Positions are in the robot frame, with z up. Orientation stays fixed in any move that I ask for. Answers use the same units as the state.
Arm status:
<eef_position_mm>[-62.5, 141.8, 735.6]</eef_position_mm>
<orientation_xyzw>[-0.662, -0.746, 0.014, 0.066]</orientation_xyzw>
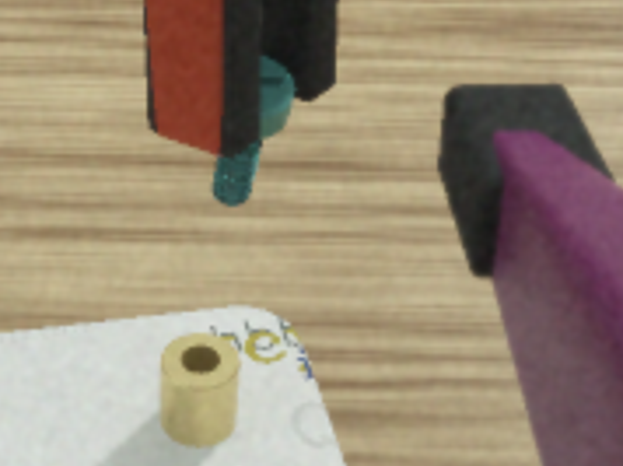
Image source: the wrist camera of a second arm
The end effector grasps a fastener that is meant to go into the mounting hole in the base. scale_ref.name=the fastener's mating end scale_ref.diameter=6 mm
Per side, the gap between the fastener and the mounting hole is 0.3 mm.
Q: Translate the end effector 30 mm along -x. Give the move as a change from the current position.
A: [-30.0, 0.0, 0.0]

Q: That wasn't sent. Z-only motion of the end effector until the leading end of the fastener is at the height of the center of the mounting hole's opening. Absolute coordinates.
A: [-62.5, 141.8, 699.9]
